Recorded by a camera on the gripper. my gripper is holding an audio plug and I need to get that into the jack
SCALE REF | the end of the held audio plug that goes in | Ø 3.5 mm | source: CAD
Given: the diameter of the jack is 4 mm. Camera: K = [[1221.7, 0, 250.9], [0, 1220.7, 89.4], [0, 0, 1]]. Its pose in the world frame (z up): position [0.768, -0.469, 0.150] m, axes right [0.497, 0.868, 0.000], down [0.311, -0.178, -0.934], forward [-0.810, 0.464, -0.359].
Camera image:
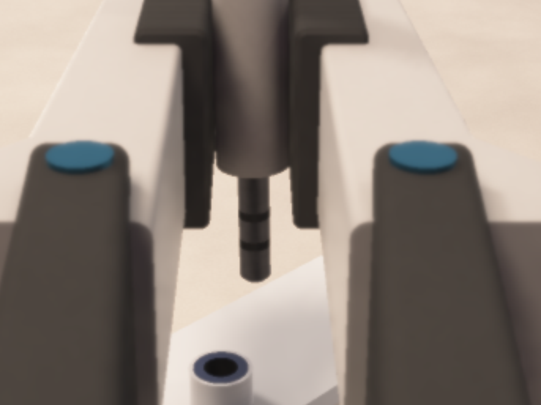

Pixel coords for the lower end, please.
(255, 277)
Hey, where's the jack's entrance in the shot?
(220, 367)
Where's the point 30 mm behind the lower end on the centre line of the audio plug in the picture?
(250, 21)
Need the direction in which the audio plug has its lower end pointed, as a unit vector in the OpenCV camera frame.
[0.02, 0.94, 0.35]
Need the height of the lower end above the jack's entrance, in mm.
11.8 mm
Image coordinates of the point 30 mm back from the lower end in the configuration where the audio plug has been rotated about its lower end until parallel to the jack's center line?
(255, 22)
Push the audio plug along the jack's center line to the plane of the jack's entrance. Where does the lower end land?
(255, 367)
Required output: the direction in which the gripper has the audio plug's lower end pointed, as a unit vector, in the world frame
[0.02, 0.01, -1.00]
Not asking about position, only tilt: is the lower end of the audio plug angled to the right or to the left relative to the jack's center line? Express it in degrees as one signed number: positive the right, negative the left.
1
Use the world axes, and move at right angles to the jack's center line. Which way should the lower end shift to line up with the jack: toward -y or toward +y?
-y
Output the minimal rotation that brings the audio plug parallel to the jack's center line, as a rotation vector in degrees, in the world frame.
[-1, 1, 0]
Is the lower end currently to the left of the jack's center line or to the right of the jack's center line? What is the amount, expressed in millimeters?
right, 4.0 mm
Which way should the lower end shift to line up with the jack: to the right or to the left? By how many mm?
left, 4.0 mm
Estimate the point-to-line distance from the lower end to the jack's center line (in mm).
4.0 mm
